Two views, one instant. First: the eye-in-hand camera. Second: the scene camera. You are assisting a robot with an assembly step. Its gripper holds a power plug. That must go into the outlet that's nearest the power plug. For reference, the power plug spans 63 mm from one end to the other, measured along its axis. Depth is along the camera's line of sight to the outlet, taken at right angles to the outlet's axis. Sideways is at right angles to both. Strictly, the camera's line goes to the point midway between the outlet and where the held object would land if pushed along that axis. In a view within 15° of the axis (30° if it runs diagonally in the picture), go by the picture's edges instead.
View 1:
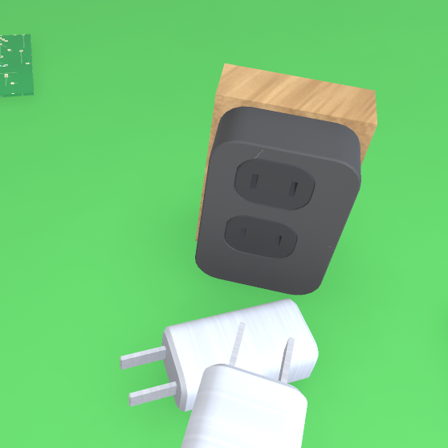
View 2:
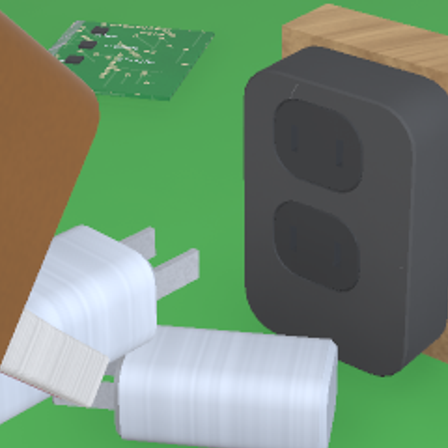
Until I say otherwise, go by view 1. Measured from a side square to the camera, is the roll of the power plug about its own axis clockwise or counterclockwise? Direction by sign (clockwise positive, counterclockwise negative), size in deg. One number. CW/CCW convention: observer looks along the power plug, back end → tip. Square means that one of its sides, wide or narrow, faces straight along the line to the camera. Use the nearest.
3
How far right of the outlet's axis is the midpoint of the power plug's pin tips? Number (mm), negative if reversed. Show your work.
Tip at [265, 336], outlet at [273, 185]
Gap along the axis ≈ 53.5 mm
Pushed straight in, it lands at [282, 191]
Its miss has a component of 9.6 px right
Scale that way ≈ 3.12 px/mm
Offset = 9.6 / 3.12 = 3.1 mm
So: 3.1
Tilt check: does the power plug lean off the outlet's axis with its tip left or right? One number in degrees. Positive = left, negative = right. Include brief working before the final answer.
Tip at [265, 336]
20 mm back along its center line: [248, 409]
If it were straight, that would be at [256, 412]
The difference has a component of 7.9 px left
At about 4.39 px/mm, that's 7.9 / 4.39 = 1.8 mm
Its back end leans asin(1.8 / 20) = 5° that way, so its tip points right
So: -5
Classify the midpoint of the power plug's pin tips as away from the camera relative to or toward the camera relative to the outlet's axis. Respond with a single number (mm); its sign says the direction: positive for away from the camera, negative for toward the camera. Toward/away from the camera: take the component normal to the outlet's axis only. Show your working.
View 1: tip at [265, 336], outlet at [273, 185]
View 2: tip at [175, 251], outlet at [316, 145]
Let g be the gap along the axis, d the offset away from view 1's camera, and s the offset to the right in view 1
s ≈ 3.1 mm
In view 1 it looks 38.6 mm out along the axis: 0.69 g + 0.72 d - 0.01 s = 38.6
In view 2 it looks 3.5 mm across the axis (down is positive): 0.82 d + 0.57 s = 3.5
Solving: g = 53.8 mm, d = 2.1 mm
So: 2.1
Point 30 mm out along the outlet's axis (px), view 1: [263, 257]
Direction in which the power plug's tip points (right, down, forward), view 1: [0.29, -0.63, 0.72]
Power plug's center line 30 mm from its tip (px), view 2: [61, 309]
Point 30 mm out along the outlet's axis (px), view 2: [235, 195]
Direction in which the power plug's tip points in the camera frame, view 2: [0.67, -0.29, 0.69]
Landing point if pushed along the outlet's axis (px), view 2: [328, 156]
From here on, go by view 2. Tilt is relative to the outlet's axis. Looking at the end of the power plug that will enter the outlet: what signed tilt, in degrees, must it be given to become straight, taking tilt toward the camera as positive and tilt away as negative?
-4°
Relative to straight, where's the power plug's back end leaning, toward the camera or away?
It's leaning away from the camera.
